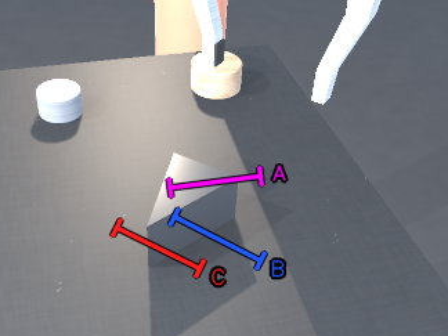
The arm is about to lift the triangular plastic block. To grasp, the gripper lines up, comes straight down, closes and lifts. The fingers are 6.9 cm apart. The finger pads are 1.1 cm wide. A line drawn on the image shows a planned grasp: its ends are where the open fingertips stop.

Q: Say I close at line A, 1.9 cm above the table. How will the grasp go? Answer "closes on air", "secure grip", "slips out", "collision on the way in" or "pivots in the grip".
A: collision on the way in
